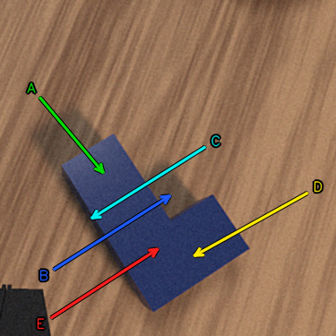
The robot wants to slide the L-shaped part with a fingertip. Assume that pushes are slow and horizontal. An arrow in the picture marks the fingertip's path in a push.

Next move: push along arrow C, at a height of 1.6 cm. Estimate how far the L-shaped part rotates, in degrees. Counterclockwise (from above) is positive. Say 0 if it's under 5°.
48
